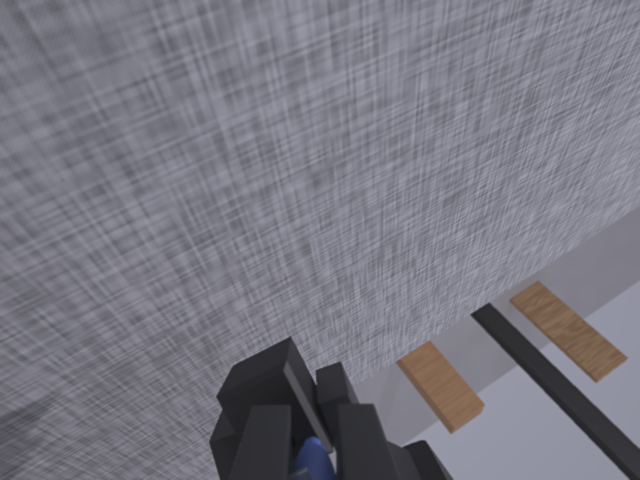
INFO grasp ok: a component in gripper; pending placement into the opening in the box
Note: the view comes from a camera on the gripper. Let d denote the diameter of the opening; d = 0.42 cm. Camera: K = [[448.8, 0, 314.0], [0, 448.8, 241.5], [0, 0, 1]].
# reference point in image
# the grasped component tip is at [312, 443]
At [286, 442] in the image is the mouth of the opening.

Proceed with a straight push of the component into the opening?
Not yet. Move the component 6.0 mm left. Then slide it straight in.
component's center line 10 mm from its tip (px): [313, 466]
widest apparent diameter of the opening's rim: 18 px
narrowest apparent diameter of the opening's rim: 18 px
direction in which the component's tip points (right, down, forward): [-0.02, -0.03, 1.00]
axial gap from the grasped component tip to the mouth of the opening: 0.2 mm
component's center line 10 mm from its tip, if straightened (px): [312, 467]
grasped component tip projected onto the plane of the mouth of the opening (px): [312, 443]
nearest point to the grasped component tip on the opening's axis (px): [286, 443]
